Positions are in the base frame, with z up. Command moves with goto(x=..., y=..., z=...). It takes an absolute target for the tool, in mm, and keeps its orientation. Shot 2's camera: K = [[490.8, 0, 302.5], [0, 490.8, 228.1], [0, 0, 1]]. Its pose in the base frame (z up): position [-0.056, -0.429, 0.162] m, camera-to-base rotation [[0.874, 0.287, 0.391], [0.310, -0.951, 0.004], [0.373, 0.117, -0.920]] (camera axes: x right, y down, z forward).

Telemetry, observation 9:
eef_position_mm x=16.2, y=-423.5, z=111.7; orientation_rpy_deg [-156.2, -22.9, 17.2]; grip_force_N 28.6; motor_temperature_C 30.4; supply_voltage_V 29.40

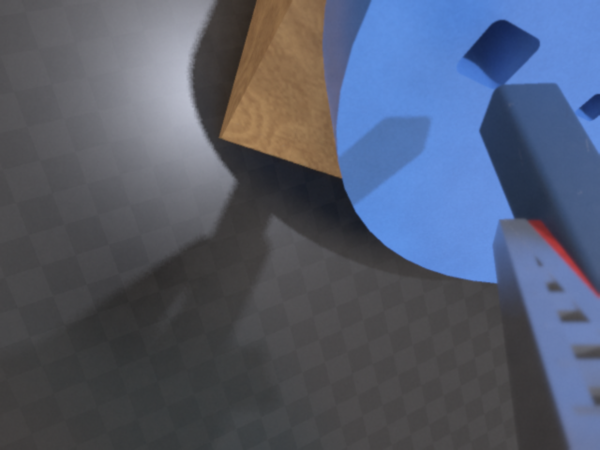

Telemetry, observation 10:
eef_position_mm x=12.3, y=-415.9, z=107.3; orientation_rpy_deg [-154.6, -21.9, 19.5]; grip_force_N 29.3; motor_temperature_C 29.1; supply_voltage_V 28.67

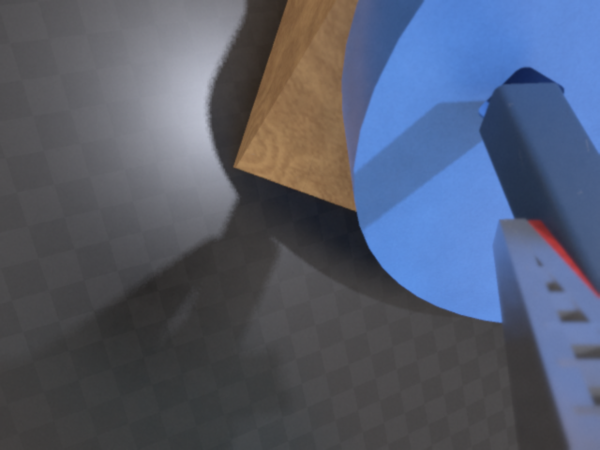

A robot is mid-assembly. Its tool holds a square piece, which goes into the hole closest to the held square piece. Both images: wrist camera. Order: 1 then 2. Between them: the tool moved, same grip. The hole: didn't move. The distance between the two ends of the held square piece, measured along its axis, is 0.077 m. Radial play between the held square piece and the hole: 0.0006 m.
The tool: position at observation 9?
x=16.2, y=-423.5, z=111.7

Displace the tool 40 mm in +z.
goto(x=12.3, y=-415.9, z=147.3)

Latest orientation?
[-154.6, -21.9, 19.5]
